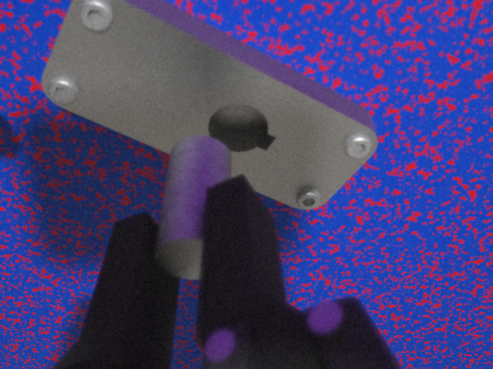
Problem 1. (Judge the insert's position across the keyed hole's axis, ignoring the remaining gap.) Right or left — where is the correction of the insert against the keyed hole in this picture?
Right
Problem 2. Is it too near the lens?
Yes
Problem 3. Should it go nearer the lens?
No
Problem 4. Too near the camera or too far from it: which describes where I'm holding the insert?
Too near the camera.
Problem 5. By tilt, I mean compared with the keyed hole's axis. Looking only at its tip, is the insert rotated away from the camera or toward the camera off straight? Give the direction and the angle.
Toward the camera, 5°
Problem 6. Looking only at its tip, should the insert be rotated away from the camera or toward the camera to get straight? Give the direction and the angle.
Away from the camera, 5°
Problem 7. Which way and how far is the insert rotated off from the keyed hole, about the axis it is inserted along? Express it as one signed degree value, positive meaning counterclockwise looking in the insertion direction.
-32°
